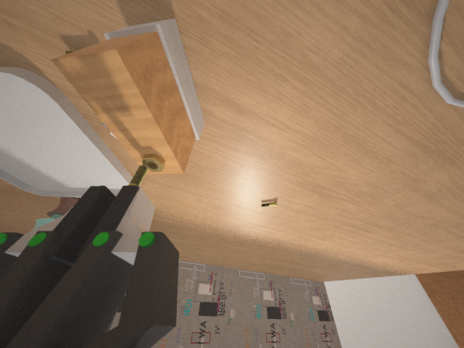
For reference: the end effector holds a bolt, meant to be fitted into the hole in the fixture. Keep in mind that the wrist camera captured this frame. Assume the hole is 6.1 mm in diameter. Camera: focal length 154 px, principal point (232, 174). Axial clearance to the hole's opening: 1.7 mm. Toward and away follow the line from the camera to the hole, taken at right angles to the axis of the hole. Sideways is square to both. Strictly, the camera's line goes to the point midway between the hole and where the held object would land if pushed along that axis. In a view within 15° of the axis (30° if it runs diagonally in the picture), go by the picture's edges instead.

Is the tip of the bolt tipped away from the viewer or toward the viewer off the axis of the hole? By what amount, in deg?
Toward, 6 degrees
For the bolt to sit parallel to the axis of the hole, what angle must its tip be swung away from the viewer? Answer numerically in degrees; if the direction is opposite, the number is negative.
6
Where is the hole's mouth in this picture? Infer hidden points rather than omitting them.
(152, 165)
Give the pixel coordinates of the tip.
(144, 167)
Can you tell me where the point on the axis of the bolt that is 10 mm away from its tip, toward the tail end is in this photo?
(136, 182)
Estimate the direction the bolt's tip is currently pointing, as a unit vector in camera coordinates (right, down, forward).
[0.11, -0.82, 0.57]
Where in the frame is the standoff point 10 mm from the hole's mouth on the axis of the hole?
(145, 179)
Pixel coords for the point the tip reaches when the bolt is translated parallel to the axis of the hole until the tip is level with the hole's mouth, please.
(145, 165)
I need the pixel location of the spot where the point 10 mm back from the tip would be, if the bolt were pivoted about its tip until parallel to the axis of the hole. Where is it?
(136, 181)
